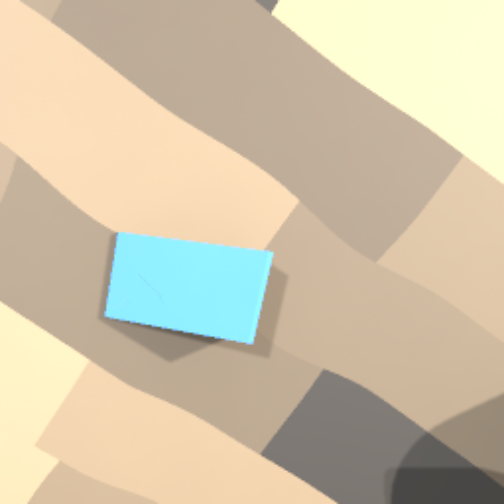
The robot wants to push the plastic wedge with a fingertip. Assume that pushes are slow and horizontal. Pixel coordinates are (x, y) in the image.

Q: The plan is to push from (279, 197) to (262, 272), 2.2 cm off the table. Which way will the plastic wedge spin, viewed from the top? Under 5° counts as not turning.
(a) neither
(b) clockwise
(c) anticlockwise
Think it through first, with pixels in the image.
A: In the image, it goes mostly down.
The center of mass is at (199, 288). Projected to the push's height, it's at (206, 290).
The push's line passes right of the center of mass.
Pushing down, right of the center of mass, turns it clockwise.
Answer: b
